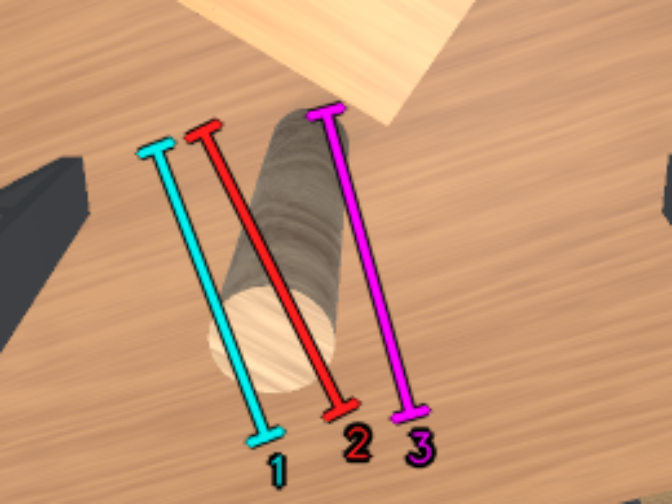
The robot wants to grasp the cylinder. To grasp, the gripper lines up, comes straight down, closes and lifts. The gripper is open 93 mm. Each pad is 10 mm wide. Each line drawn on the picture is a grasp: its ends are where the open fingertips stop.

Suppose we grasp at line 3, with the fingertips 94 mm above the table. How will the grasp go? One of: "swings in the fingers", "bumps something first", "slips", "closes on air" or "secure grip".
closes on air
